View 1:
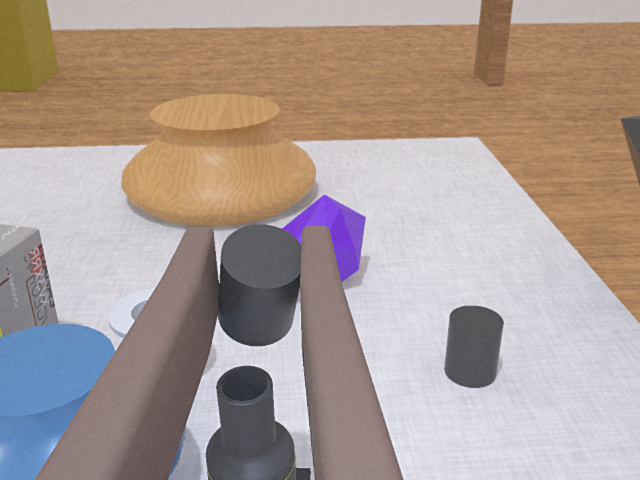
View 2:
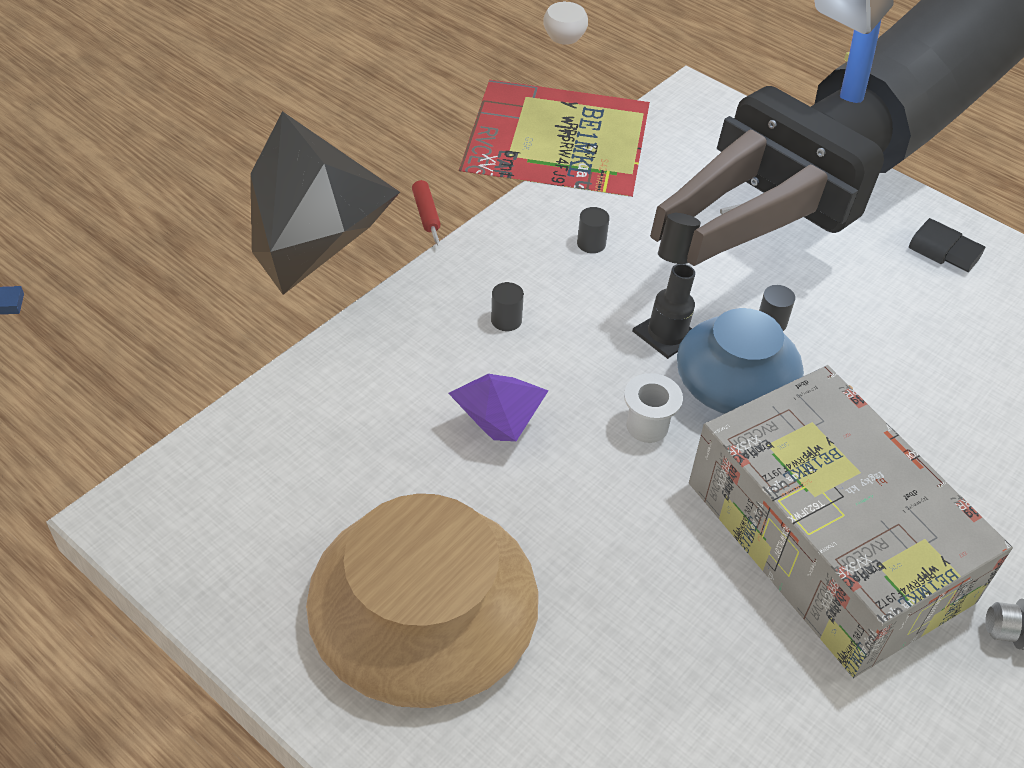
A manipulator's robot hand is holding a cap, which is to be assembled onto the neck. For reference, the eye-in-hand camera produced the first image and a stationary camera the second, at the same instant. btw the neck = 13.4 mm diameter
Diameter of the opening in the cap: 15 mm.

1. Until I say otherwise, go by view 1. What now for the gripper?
Swing the cap's rear end 6.3° to the left and 17.1° further from the camera, pivoting on its leading end. Shift the cap 4 mm to the left and 9 mm nearer to the camera. Then guide it straight on.
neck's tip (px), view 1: (244, 384)
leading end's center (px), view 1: (255, 315)
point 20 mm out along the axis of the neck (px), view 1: (238, 317)
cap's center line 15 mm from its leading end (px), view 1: (260, 275)
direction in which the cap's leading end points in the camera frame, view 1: [-0.14, 0.66, 0.74]
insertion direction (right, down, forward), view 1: [0.01, 0.85, 0.53]
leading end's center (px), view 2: (673, 257)
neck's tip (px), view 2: (683, 271)
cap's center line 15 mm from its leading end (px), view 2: (680, 231)
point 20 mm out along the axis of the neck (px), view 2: (691, 242)
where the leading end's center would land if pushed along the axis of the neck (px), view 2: (668, 275)
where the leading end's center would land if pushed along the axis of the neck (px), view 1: (258, 356)
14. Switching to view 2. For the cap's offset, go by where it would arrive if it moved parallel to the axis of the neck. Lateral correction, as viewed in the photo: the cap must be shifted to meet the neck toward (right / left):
Right
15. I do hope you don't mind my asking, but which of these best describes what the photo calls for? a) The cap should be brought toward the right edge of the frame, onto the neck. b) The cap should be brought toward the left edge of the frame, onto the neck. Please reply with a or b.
a
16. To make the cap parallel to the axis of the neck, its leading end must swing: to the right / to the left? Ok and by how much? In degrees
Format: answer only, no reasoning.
right, 0.4°
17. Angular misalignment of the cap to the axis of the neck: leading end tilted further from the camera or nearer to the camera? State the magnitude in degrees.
nearer, 18.2°
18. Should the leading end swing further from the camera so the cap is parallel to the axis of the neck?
yes
